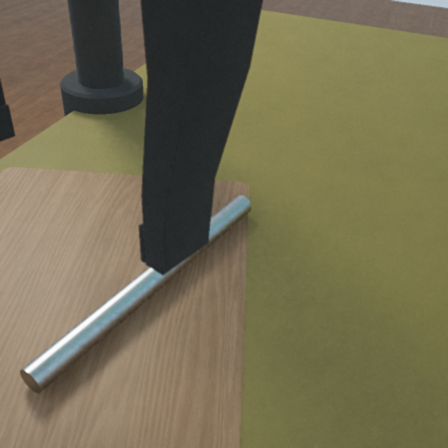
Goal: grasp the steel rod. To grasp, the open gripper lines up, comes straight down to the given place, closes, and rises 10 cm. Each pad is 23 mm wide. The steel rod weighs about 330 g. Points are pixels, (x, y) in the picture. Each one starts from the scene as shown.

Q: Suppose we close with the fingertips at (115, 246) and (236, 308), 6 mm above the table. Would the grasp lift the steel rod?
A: Yes

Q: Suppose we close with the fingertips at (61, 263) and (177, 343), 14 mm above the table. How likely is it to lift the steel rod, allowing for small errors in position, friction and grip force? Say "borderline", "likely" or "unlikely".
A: unlikely
